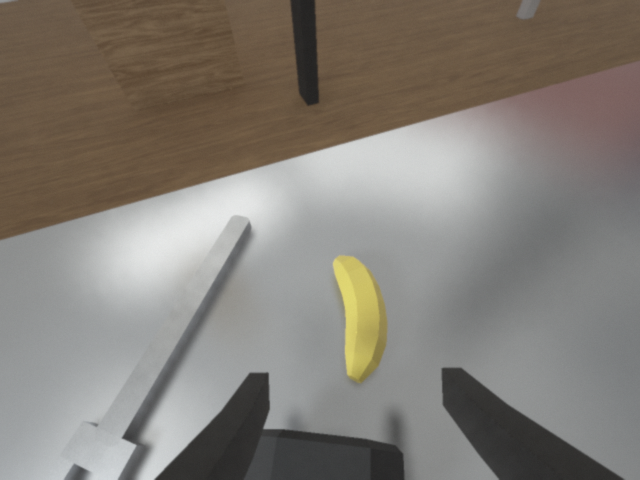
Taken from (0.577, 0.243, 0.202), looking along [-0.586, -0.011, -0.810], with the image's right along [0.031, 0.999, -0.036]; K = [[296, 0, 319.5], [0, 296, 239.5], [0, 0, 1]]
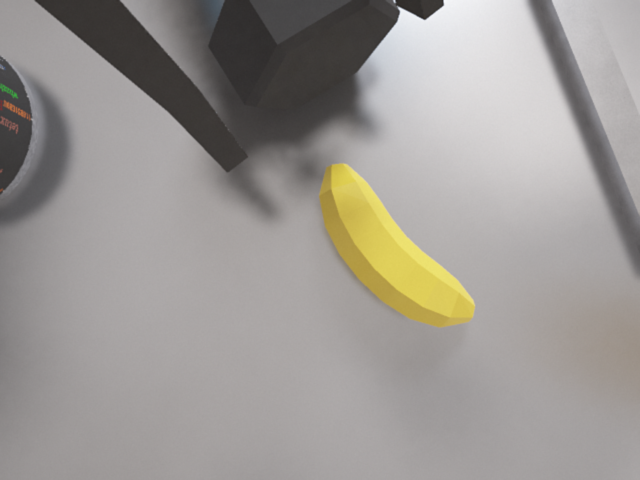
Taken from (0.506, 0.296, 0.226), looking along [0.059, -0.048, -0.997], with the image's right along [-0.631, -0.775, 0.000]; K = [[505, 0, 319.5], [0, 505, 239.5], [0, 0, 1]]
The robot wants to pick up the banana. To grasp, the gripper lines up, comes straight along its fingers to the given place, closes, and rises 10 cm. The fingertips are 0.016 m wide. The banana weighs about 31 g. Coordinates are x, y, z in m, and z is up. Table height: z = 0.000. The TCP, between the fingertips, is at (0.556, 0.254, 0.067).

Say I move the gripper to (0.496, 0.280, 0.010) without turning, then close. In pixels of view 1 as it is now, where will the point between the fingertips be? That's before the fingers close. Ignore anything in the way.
(379, 305)

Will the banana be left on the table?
No.

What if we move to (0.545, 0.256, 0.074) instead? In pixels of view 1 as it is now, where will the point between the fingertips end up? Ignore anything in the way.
(358, 358)

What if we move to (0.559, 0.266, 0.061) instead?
(383, 397)

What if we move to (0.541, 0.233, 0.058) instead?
(307, 360)
